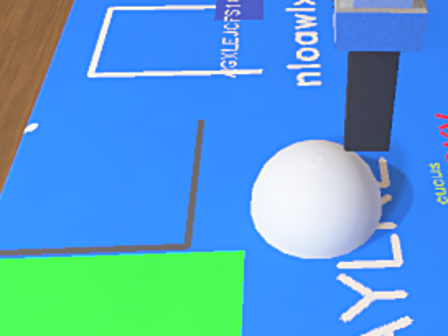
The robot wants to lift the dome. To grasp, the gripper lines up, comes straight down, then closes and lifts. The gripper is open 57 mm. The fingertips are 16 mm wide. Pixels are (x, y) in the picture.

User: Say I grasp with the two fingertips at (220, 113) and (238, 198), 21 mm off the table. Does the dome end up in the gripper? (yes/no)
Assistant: no
